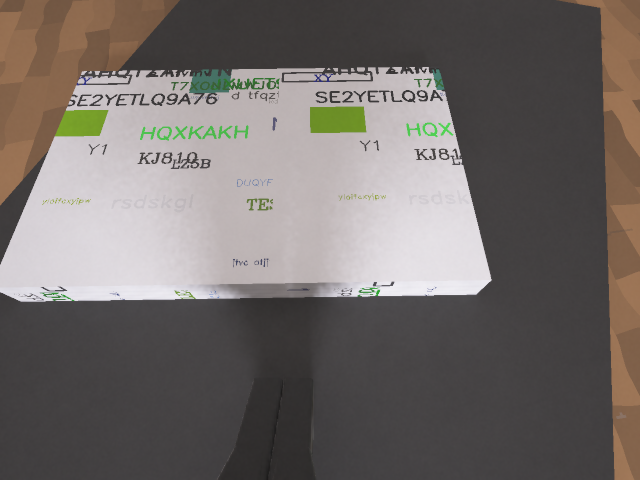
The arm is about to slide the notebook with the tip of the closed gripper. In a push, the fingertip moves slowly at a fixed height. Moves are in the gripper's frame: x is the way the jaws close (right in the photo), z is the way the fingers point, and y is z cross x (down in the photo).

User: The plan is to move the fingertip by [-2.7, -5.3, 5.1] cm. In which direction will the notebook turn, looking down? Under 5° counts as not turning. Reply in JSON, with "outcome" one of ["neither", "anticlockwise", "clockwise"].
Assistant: {"outcome": "clockwise"}

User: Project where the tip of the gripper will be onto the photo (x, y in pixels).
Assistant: [221, 182]
